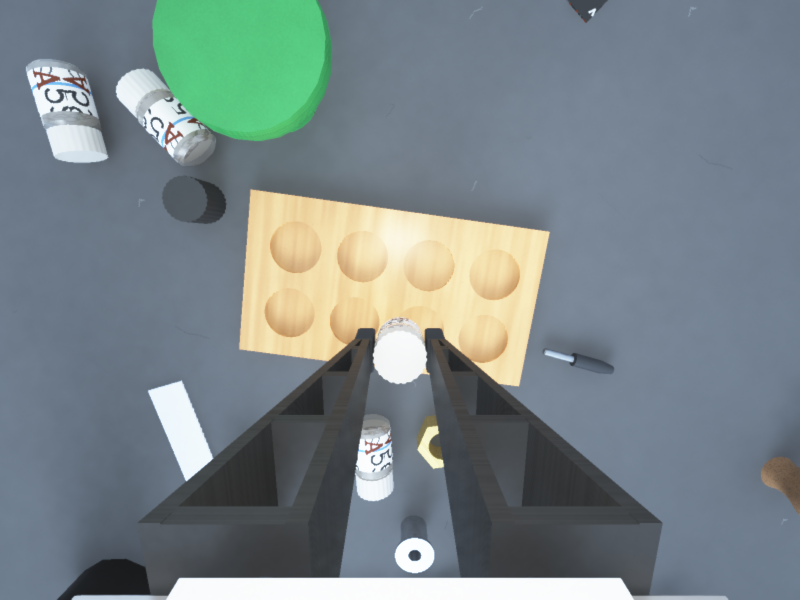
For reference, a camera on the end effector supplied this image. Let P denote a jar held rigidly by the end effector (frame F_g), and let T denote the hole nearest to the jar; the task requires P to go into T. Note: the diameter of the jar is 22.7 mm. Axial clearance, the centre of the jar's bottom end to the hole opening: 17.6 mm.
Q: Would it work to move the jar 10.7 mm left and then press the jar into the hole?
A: Not yet. That move goes the wrong way. Swing the jar's rear end 4.6 degrees toward the bottom of the picture, pivoting on its leading end. Shift the jar 10.7 mm right. Then slide it straight in.
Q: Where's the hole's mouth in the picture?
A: (419, 330)
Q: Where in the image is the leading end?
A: (399, 338)
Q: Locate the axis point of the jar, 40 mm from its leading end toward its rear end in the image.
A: (399, 356)
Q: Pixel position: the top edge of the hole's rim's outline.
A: (419, 306)
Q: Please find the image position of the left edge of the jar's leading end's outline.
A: (381, 338)
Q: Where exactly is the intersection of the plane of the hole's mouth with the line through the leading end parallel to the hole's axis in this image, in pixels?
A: (400, 330)
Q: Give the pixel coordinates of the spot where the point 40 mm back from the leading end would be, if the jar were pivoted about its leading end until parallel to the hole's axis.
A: (399, 364)
